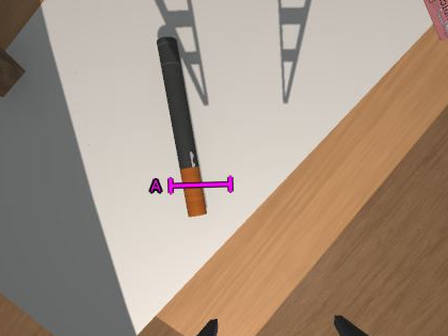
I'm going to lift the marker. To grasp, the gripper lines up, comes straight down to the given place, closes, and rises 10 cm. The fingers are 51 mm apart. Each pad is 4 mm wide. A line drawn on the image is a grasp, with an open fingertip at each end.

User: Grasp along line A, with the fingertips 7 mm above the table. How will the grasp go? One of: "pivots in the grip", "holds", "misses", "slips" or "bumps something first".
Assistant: holds
